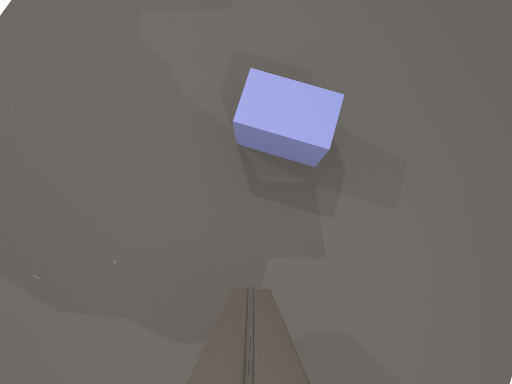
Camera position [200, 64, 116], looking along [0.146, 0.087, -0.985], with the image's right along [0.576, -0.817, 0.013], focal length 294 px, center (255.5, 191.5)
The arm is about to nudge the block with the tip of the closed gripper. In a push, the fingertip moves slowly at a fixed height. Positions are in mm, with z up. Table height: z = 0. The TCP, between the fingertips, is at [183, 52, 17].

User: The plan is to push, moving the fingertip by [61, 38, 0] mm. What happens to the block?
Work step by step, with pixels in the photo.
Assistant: The push goes from [250, 306] to [262, 98].
In the photo, it goes mostly up.
The center of mass is at [285, 121]. Projected to the push's height, it's at [287, 114].
The push's line passes left of the center of mass.
Pushing up, left of the center of mass, turns it clockwise.
Answer: It slides, and turns clockwise by about 45° (seen from above).
